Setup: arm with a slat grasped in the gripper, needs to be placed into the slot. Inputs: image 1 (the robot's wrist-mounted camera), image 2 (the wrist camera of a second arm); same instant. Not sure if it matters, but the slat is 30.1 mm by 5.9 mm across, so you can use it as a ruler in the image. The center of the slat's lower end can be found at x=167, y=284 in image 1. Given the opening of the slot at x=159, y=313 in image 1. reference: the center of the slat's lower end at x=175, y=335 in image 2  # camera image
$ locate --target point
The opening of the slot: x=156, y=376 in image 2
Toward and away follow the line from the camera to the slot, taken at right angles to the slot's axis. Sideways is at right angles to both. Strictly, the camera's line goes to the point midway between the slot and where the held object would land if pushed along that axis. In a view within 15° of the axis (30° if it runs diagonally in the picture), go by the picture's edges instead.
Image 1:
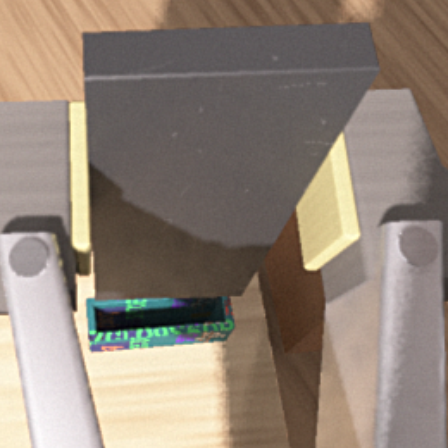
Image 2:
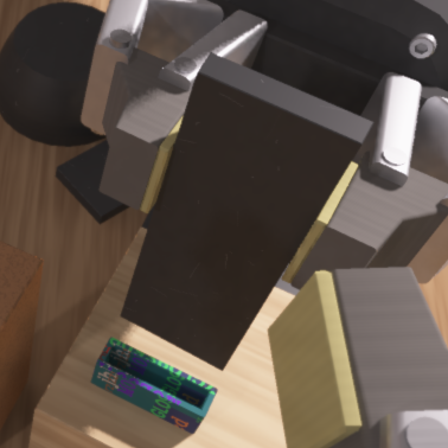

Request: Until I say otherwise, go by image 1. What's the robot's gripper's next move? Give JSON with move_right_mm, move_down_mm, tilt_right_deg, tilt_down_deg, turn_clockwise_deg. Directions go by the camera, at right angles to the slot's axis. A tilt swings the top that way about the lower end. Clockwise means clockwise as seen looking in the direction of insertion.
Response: {"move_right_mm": 0.0, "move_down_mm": -0.1, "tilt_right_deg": 0, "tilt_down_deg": 0, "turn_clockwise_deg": -3}

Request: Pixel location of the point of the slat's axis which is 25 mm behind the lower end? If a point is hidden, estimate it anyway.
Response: x=177, y=245

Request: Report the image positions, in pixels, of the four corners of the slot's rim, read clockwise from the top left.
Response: x=93, y=305, x=221, y=294, x=225, y=321, x=96, y=332

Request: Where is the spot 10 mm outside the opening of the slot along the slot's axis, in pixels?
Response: x=162, y=302

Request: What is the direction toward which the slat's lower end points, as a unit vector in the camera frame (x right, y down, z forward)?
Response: [0.02, 0.45, 0.89]

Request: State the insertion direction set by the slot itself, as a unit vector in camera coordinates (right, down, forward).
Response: [0.02, 0.45, 0.89]

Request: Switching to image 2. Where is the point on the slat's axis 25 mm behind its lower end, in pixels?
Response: x=197, y=286

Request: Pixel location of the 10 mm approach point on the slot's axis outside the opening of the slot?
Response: x=163, y=360

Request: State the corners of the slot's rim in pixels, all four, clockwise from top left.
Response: x=113, y=344, x=209, y=391, x=201, y=409, x=104, y=361

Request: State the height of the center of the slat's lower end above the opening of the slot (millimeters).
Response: 25.0

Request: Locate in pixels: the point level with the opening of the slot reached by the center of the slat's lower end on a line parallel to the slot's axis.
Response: x=156, y=375

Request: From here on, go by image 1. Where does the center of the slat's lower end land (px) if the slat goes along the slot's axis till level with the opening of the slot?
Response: x=159, y=313

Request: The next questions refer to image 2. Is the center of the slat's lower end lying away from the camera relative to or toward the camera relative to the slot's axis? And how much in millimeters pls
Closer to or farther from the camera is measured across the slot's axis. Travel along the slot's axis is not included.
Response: 0.1 mm away
